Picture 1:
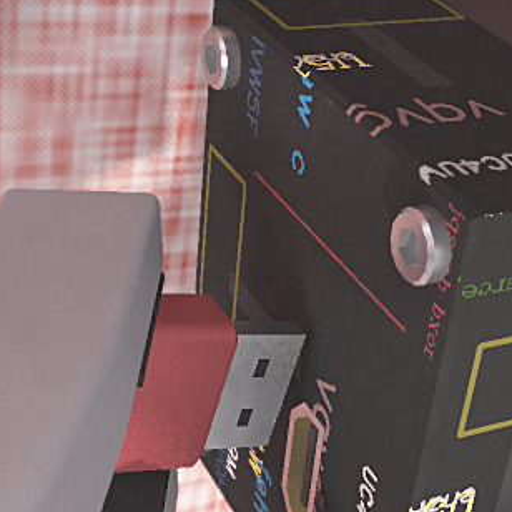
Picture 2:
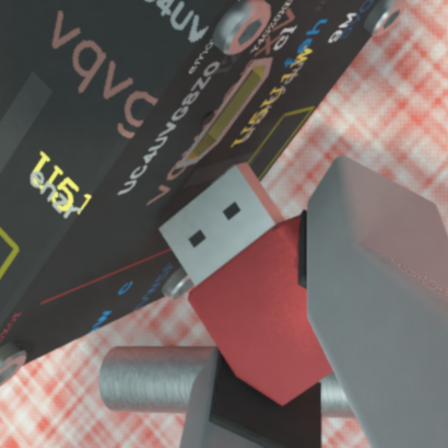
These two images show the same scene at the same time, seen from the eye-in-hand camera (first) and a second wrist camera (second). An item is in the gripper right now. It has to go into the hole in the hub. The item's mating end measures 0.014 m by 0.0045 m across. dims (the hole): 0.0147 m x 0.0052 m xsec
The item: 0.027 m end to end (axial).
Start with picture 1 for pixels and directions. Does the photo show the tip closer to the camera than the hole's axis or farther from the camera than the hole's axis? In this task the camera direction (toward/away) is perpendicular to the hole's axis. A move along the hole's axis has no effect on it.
Closer

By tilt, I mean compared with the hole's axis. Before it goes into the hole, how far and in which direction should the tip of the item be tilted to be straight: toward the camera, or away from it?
9.9° toward the camera

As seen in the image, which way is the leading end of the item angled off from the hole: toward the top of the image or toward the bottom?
bottom

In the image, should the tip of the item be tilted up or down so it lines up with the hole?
up

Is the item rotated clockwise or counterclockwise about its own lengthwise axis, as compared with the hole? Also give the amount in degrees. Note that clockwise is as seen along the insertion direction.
0.0°

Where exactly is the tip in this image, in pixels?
(278,379)

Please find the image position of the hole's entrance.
(301,468)

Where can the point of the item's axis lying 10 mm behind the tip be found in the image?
(194,381)

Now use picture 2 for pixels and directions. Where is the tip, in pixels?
(204,193)

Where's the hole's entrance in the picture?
(228,112)

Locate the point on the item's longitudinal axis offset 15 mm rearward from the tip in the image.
(271,295)

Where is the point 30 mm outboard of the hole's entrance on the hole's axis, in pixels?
(415,288)

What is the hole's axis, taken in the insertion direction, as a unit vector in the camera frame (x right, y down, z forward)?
[-0.71, -0.66, 0.24]

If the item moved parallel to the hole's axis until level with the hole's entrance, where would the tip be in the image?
(188,177)

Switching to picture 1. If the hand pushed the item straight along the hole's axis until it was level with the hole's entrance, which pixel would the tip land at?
(302,374)

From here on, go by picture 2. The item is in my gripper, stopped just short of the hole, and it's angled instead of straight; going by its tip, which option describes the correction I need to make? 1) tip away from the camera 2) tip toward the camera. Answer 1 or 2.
1

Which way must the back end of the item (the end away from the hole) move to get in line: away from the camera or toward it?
Toward it
